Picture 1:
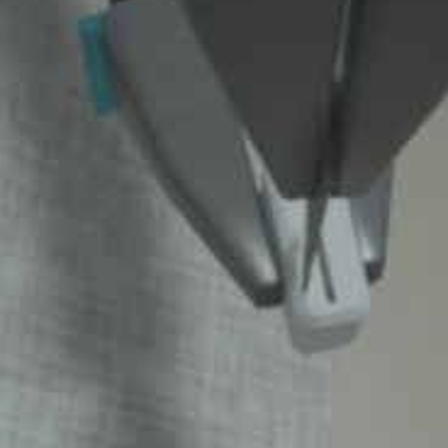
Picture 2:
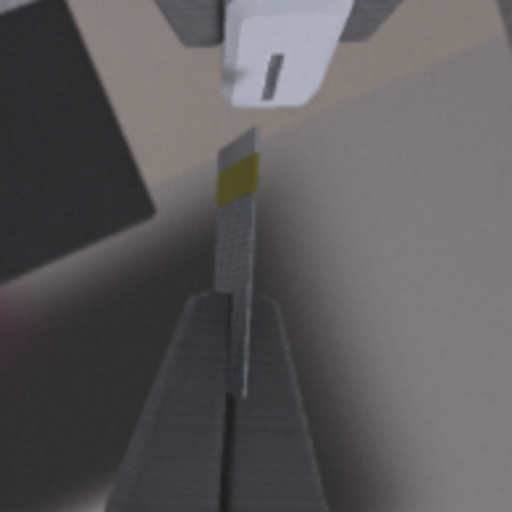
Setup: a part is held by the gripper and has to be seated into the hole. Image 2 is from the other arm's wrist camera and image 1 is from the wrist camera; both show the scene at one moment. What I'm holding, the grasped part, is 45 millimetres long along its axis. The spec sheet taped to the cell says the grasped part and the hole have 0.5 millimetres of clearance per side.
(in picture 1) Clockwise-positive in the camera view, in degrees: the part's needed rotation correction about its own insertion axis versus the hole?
-15°

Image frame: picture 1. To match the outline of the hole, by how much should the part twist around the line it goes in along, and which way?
Anticlockwise, 15°.

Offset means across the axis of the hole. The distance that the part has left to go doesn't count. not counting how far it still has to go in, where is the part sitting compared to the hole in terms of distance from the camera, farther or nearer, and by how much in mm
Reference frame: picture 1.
nearer, 5 mm

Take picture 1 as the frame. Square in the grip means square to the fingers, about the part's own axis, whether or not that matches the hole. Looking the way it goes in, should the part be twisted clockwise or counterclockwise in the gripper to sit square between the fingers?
It should be twisted counterclockwise in the gripper.

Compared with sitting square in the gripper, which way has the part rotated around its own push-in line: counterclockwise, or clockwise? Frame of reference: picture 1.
It has rotated clockwise, by 3 degrees.

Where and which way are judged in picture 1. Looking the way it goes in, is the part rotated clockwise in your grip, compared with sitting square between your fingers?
Yes

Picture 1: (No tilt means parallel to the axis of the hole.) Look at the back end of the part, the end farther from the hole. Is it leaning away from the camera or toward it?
Toward it

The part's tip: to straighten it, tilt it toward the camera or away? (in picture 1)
Toward, by 4°.

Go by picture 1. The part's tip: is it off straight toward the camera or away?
Away, by 4°.

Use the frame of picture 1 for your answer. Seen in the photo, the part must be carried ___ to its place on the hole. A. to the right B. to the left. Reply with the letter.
A

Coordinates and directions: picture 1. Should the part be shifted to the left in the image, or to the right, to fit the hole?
It should be shifted to the right.
